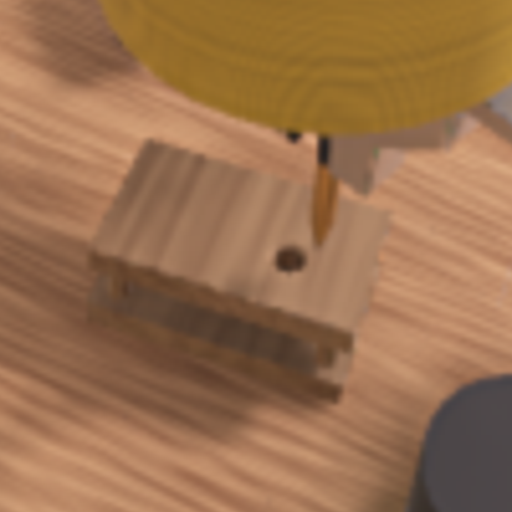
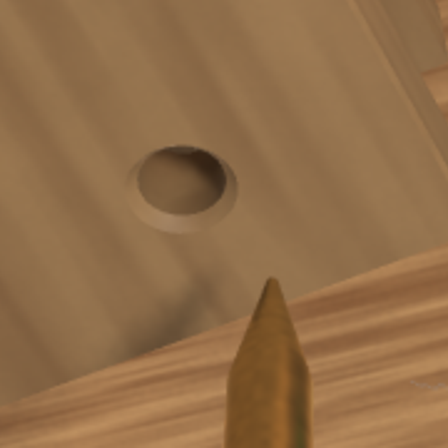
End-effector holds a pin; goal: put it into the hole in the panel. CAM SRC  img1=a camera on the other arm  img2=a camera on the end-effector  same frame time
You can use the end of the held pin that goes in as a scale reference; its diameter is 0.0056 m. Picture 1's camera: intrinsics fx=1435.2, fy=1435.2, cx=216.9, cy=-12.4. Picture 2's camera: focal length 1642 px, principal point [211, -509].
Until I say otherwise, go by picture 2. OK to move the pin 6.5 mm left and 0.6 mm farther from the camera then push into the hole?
Not yet. Tilt the pin's rear end 3.1 degrees right, pivoting on its leading end. Then make that move, and guide it straight in.
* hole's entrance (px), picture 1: [288, 257]
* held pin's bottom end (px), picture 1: [317, 246]
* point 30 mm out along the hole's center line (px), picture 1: [304, 165]
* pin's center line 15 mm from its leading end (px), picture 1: [325, 197]
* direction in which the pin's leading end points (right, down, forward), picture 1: [-0.06, 0.79, 0.61]
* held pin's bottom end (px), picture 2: [272, 282]
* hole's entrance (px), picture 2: [181, 189]
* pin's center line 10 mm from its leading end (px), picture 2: [269, 405]
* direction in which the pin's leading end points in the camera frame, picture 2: [0.05, -0.33, 0.94]
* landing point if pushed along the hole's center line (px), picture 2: [268, 182]
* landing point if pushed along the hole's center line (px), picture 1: [312, 273]
